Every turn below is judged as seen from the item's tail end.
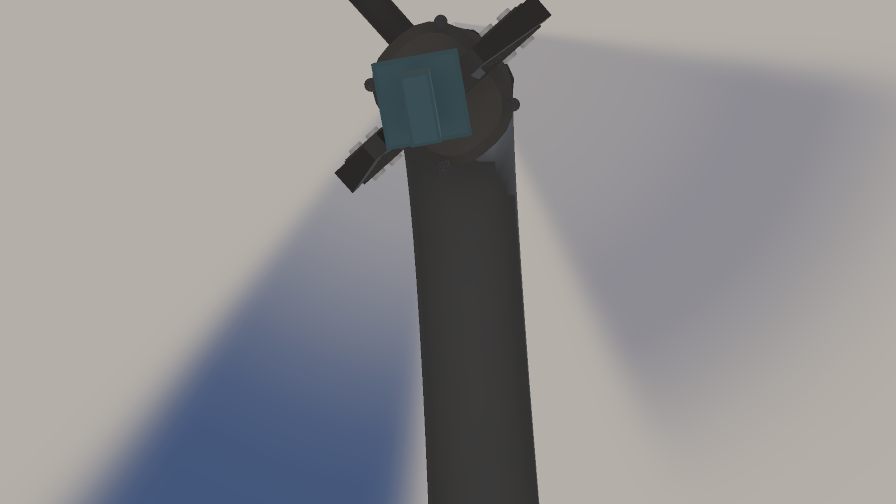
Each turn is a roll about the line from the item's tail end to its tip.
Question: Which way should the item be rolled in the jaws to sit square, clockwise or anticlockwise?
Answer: clockwise
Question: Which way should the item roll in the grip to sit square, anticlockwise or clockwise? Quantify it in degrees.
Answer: 32° clockwise
